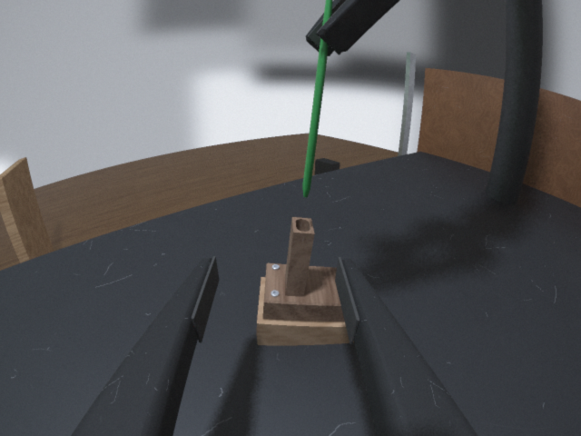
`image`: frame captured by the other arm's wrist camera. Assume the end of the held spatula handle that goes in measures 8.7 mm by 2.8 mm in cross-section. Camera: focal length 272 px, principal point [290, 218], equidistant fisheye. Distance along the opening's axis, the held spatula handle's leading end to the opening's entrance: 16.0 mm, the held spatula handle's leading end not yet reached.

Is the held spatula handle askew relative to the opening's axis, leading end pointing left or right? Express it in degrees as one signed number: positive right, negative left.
0

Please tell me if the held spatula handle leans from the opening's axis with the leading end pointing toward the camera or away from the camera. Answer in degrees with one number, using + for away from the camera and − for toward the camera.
0

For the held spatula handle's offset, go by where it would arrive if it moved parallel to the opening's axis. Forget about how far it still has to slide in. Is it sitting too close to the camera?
Yes

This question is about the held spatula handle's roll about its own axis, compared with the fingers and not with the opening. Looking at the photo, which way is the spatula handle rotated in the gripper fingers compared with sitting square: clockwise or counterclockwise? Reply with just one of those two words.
clockwise

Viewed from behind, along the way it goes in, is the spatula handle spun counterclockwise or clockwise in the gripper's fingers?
clockwise
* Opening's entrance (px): [302, 225]
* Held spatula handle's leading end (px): [305, 195]
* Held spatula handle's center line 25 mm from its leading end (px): [312, 138]
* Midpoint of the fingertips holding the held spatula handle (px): [322, 45]
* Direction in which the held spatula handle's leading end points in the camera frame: [-0.10, 0.89, 0.44]
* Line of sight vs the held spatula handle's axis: 69°
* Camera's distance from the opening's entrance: 12.9 cm
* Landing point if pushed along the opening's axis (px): [300, 227]
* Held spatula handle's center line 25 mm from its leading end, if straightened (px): [312, 138]
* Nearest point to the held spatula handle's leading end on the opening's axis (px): [307, 193]
